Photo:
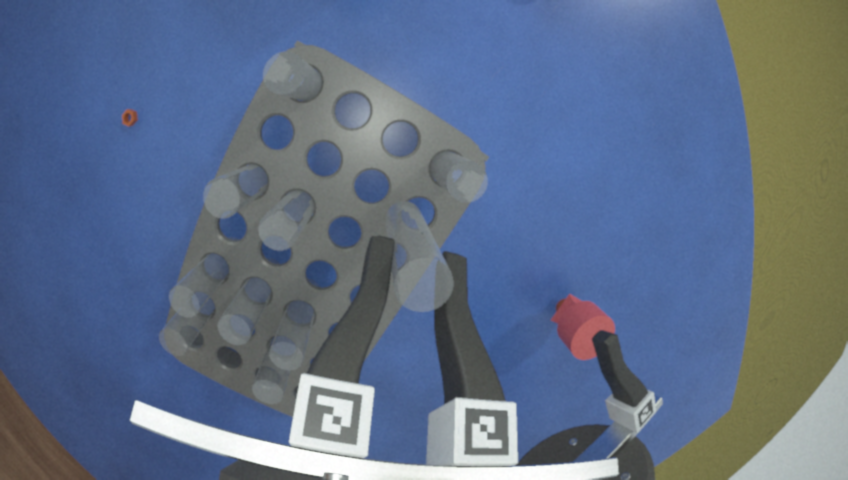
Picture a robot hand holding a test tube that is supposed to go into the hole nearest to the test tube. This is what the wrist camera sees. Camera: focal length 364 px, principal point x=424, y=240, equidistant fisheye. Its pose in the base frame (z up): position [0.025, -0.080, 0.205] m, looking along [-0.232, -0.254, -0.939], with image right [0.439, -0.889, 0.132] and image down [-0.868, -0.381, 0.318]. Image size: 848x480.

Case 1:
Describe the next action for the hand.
Move the test tube 7.2 mm to the right and 5.3 mm away from the viewer. Then guide it straight in.

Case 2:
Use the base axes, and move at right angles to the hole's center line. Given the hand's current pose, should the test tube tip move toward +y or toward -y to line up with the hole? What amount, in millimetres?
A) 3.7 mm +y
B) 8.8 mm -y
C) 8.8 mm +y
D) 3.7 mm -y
B

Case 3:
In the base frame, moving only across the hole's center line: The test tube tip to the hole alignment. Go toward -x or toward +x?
+x

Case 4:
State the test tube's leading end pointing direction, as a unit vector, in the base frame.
[0.00, 0.00, -1.00]

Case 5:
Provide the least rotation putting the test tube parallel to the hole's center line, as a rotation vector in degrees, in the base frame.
[0, 0, 0]
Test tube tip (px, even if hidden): x=403, y=218
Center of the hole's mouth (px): x=418, y=214
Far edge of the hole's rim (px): x=424, y=229
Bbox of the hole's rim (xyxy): [401, 198, 435, 230]
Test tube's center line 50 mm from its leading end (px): x=415, y=258
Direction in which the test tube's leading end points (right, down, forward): [-0.13, -0.32, 0.94]
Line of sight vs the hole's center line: 16 degrees
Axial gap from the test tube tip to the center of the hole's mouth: 15.0 mm
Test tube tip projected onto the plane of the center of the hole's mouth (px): x=401, y=210
